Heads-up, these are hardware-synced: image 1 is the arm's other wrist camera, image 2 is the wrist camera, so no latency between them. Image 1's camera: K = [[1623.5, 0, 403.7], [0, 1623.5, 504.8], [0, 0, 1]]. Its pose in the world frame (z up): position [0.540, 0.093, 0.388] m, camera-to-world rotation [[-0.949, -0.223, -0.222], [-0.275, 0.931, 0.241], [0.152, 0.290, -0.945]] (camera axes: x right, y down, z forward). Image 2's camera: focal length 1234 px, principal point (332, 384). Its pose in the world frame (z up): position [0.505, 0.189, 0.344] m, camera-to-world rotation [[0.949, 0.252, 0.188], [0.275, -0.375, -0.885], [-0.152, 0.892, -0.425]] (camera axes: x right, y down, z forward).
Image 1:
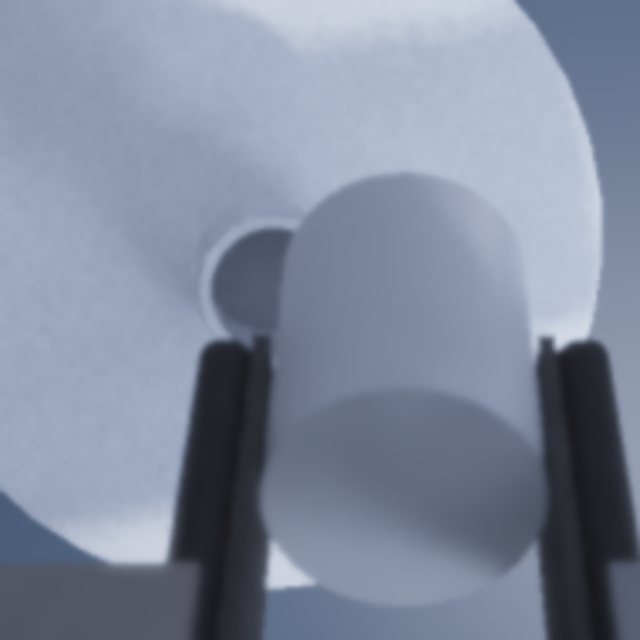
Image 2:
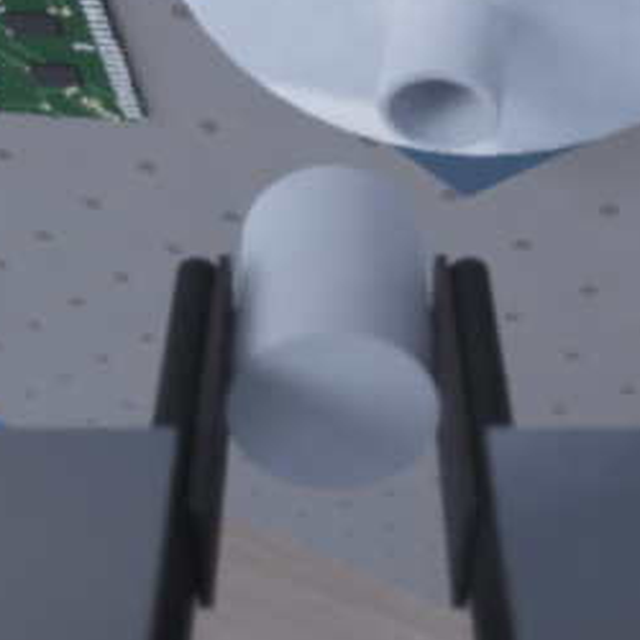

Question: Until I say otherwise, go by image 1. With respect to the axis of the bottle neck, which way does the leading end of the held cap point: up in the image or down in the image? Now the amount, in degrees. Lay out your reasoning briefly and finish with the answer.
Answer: Leading end at (404, 277)
20 mm back along its center line: (404, 488)
If it were straight, that would be at (465, 340)
The difference has a component of 154.5 px down in the image
At about 19.2 px/mm, that's 154.5 / 19.2 = 8.0 mm
Its tail end leans asin(8.0 / 20) = 24° that way, so its leading end points up in the image
So: up, 24 degrees
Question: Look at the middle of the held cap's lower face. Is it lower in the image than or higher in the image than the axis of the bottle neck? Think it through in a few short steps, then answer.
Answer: Leading end at (404, 277), bottle neck at (274, 291)
Gap along the axis ≈ 12.2 mm
Pushed straight on, it lands at (377, 249)
Its miss has a component of 39.6 px up in the image
Scale that way ≈ 14.66 px/mm
Offset = 39.6 / 14.66 = 2.7 mm
So: higher
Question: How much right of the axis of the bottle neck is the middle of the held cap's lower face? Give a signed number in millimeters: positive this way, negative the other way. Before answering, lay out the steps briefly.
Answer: Leading end at (404, 277), bottle neck at (274, 291)
Gap along the axis ≈ 12.2 mm
Pushed straight on, it lands at (377, 249)
Its miss has a component of 103.2 px right
Scale that way ≈ 14.61 px/mm
Offset = 103.2 / 14.61 = 7.1 mm
So: 7.1
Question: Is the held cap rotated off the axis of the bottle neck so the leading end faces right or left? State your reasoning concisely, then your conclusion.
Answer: Leading end at (404, 277)
20 mm back along its center line: (404, 488)
If it were straight, that would be at (465, 340)
The difference has a component of 54.4 px left
At about 19.48 px/mm, that's 54.4 / 19.48 = 2.8 mm
Its tail end leans asin(2.8 / 20) = 8° that way, so its leading end points right
So: right
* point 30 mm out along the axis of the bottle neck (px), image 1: (320, 389)
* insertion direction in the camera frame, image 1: [-0.15, -0.29, 0.94]
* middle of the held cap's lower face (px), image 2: (332, 241)
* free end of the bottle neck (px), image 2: (438, 113)
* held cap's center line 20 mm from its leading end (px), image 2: (332, 404)
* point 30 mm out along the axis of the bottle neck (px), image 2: (390, 439)
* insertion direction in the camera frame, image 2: [0.15, -0.89, 0.43]
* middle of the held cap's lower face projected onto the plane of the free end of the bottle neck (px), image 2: (354, 123)
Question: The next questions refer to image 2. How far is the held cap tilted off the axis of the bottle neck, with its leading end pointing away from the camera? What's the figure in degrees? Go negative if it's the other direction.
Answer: 24
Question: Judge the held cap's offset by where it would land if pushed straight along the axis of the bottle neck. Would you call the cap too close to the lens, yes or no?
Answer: No
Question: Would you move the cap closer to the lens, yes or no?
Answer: Yes
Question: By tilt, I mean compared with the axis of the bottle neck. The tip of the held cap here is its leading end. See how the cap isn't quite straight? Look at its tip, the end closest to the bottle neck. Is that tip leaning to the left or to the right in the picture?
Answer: Left
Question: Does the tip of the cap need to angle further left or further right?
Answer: Further right
